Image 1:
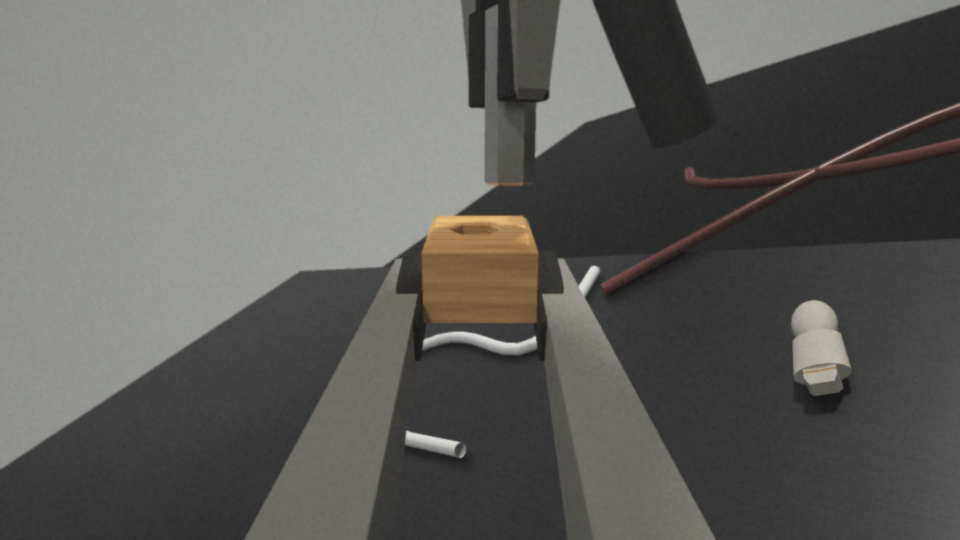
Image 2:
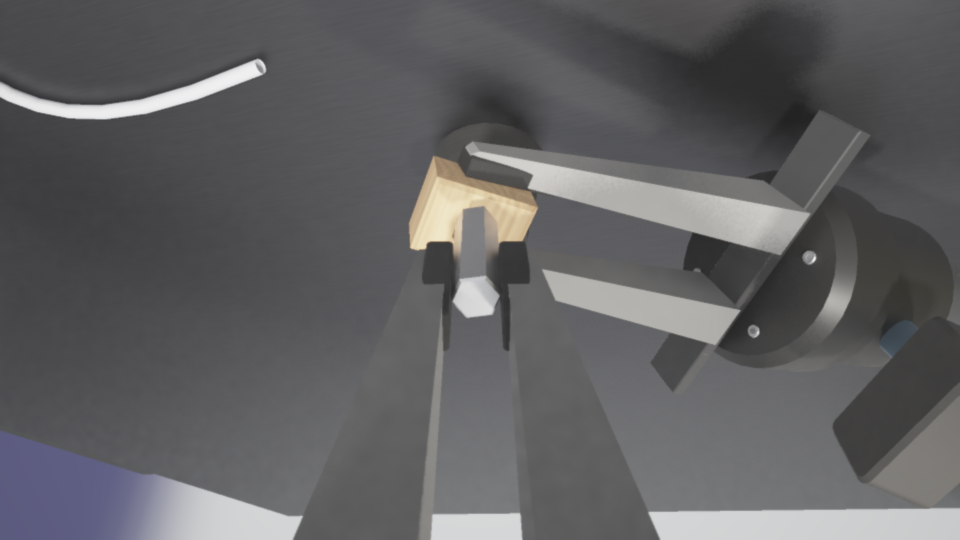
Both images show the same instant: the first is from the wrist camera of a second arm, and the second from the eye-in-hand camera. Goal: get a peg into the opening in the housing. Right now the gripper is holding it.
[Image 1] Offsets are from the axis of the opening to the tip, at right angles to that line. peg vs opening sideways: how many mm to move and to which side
7 mm, left
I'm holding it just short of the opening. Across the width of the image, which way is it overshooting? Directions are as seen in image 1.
To the right.
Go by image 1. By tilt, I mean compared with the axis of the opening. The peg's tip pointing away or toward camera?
toward
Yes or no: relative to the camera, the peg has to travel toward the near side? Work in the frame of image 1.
Yes
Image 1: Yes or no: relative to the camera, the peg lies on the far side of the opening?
Yes
